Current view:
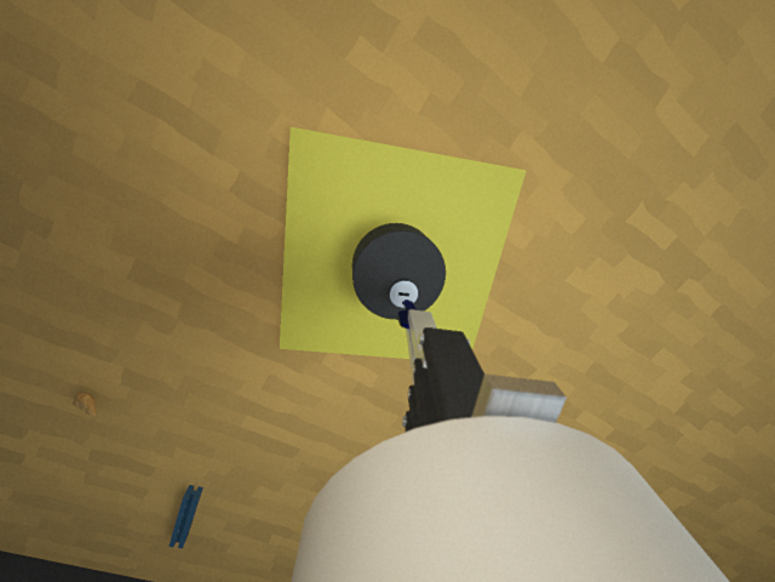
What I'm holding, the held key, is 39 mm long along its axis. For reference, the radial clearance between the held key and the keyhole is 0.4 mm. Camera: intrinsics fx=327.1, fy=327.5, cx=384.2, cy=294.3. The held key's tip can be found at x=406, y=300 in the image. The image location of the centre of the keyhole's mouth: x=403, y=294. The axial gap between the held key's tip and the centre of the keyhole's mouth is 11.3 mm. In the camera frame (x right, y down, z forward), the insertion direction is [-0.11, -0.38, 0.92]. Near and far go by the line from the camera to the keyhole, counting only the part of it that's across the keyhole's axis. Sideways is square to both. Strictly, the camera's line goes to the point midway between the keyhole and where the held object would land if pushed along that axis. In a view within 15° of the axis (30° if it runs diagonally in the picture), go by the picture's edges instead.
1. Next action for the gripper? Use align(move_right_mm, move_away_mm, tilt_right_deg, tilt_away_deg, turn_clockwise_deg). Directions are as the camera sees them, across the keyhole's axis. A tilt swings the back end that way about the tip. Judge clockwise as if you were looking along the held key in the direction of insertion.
align(0.1, 0.1, 1, 0, 1)

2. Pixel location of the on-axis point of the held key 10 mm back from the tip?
x=408, y=306

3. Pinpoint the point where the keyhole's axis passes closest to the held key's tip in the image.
x=406, y=300

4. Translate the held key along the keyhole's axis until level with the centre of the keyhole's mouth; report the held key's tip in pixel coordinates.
x=403, y=294
